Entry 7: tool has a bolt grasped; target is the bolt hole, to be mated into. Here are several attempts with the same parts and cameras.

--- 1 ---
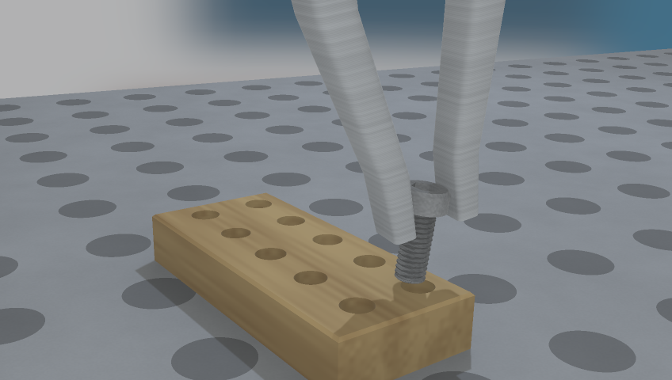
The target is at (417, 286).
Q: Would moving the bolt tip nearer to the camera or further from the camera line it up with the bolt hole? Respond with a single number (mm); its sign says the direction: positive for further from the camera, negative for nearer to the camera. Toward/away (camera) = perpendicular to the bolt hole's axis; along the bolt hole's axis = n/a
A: -0.4
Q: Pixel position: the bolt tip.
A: (409, 277)

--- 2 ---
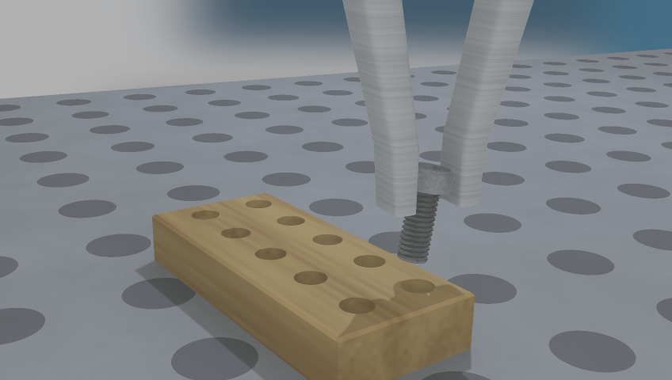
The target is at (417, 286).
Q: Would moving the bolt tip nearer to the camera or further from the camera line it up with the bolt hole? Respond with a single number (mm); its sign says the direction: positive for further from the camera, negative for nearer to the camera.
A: -3.9
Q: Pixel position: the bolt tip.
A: (411, 258)

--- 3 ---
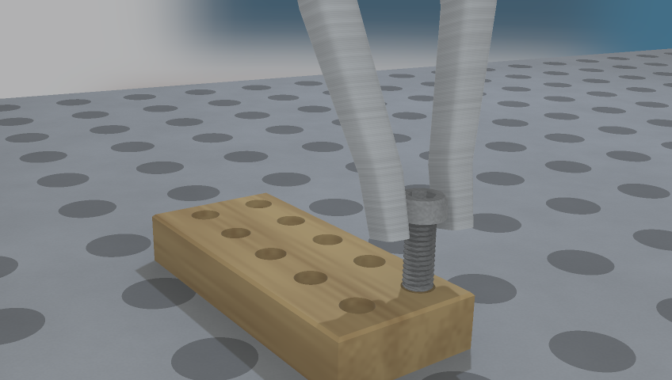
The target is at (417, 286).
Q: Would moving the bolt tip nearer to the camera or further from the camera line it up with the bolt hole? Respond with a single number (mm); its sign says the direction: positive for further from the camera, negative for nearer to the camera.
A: 0.1
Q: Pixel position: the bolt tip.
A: (417, 285)

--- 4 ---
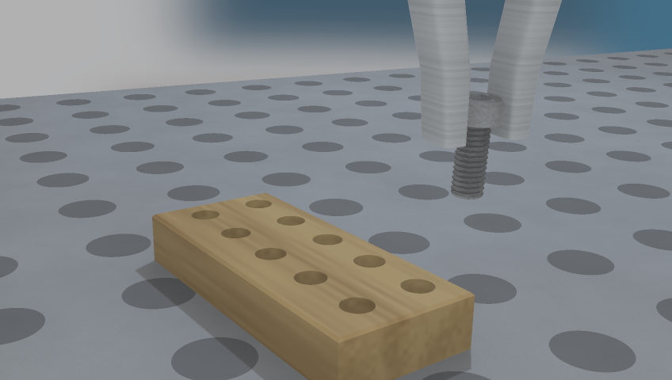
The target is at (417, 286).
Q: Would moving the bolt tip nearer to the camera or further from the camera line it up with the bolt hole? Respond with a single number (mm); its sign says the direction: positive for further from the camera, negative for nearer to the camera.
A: -2.4
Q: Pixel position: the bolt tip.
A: (466, 193)

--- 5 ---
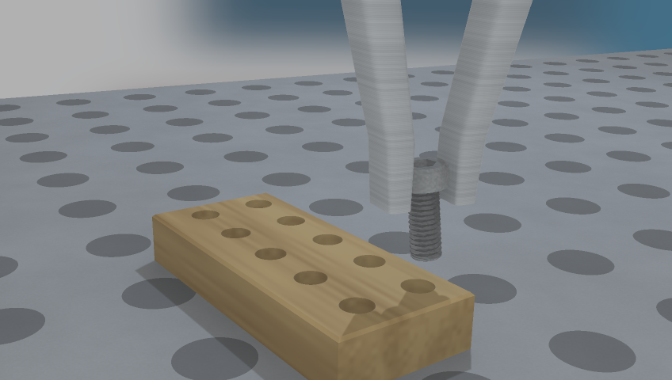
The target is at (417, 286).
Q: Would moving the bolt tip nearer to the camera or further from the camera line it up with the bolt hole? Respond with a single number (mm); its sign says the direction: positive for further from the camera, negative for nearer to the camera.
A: -1.3
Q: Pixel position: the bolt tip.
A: (426, 255)

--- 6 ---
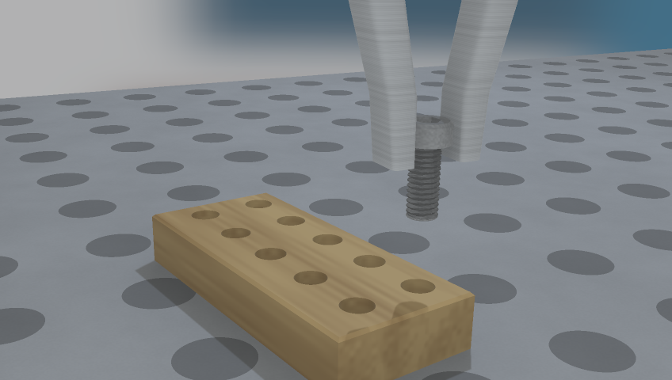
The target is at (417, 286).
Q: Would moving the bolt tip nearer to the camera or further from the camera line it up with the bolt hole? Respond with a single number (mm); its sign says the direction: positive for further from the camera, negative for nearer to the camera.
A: 0.0
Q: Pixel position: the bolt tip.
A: (421, 216)

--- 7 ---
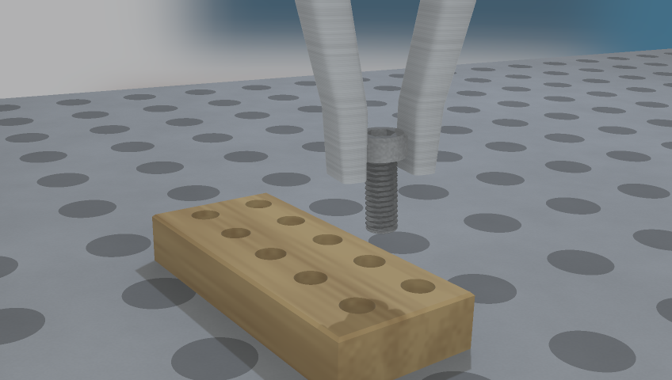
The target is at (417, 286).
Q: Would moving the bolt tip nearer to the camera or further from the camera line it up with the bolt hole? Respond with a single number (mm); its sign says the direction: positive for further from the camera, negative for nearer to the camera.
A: 2.4
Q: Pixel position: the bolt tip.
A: (381, 228)

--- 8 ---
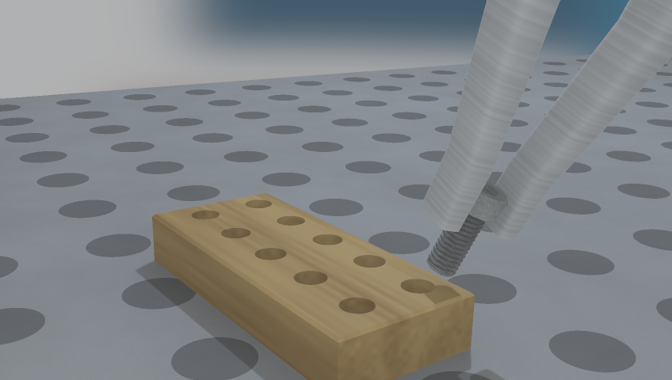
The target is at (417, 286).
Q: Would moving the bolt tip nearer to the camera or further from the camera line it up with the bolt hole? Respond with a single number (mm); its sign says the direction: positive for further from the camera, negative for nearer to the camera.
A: -1.5
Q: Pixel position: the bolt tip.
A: (440, 267)
